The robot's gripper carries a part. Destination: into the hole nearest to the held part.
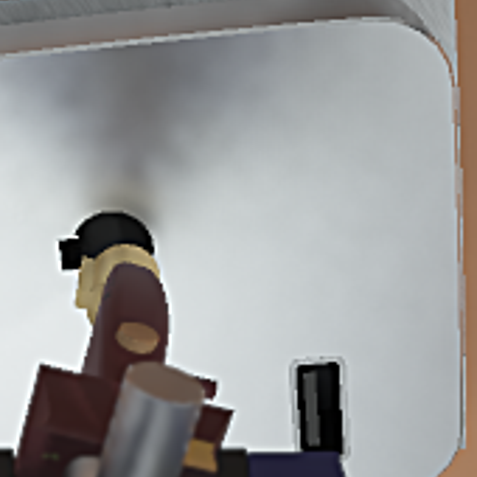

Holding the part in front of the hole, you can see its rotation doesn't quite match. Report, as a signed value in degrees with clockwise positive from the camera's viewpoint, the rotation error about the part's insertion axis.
+21 degrees
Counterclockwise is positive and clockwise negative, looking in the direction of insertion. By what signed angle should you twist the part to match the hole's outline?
+21°
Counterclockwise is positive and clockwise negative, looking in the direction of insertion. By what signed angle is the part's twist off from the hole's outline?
-21°
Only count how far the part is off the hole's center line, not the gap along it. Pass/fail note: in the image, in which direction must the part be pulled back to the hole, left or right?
Left
